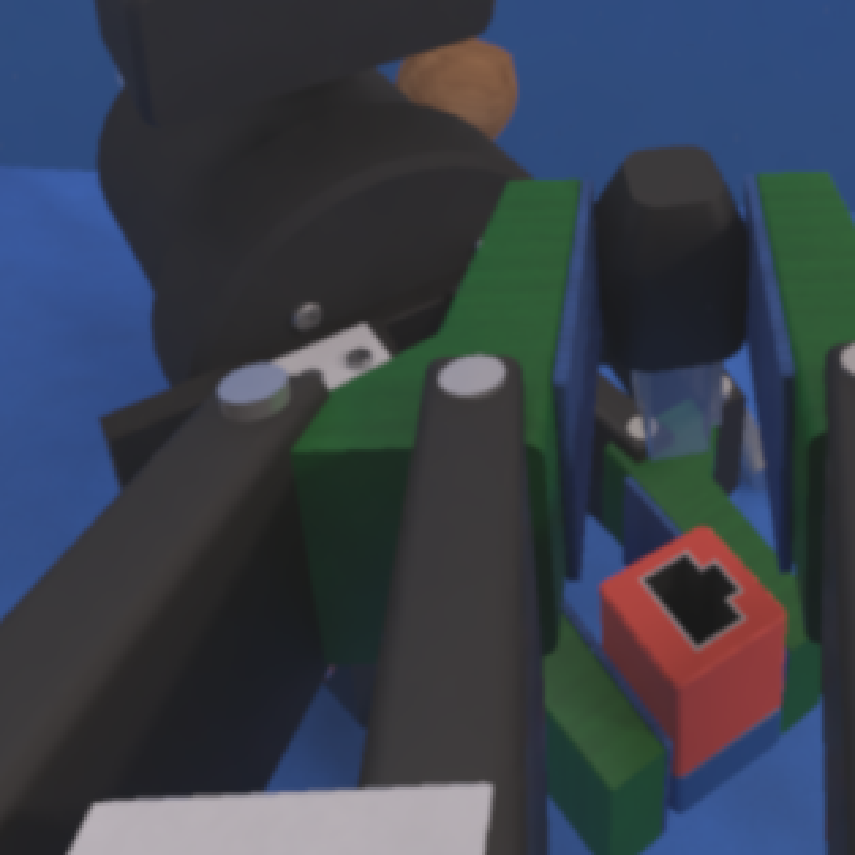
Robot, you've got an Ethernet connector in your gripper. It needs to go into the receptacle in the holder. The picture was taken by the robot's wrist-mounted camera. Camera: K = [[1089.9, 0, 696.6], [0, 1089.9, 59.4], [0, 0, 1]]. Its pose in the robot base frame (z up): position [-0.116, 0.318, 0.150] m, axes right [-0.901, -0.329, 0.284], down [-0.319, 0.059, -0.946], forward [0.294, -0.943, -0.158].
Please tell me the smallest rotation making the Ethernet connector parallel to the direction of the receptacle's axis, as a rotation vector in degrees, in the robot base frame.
[4, 3, -2]

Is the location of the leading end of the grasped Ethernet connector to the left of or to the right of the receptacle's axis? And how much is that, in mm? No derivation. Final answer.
2.5 mm left

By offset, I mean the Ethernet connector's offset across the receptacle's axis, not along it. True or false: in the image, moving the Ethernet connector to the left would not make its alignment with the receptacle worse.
False

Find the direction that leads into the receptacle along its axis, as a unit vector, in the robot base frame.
[-0.17, -0.33, -0.93]

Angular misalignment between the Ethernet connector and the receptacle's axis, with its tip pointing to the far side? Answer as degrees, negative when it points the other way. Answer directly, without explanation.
5.5

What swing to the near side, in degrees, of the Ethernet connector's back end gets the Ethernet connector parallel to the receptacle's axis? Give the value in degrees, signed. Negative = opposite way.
-5.5

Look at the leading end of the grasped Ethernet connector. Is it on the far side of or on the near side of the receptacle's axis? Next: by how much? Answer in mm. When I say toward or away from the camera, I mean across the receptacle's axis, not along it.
0.9 mm to the far side

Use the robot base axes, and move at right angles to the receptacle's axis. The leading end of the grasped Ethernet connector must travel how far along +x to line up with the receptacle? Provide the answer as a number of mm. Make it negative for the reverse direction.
-2.6

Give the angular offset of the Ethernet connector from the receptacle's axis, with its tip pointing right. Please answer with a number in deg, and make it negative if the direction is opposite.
-1.1

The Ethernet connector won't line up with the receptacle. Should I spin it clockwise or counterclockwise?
Spin it 22.6° counterclockwise.

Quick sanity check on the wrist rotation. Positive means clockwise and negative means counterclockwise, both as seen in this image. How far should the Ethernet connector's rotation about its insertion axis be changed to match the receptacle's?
-22.6°
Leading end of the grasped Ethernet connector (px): (669, 417)
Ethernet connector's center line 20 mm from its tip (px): (671, 283)
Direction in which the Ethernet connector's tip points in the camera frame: [-0.02, 0.87, 0.49]
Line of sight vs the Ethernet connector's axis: 42.4 degrees
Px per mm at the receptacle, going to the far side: 6.9
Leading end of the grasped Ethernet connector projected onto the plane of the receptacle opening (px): (671, 592)
